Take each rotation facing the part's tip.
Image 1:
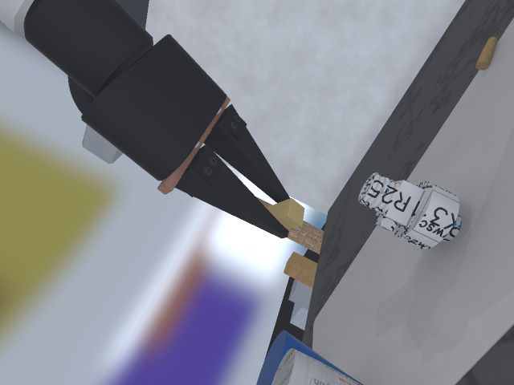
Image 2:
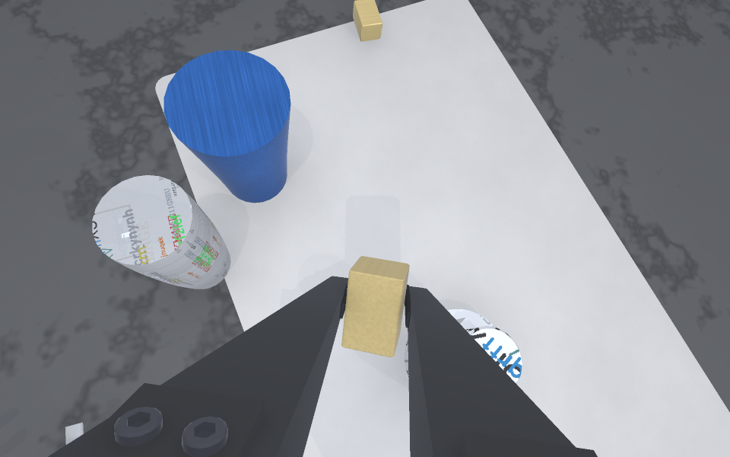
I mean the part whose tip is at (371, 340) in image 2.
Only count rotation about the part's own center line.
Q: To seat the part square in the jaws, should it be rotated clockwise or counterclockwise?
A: Clockwise
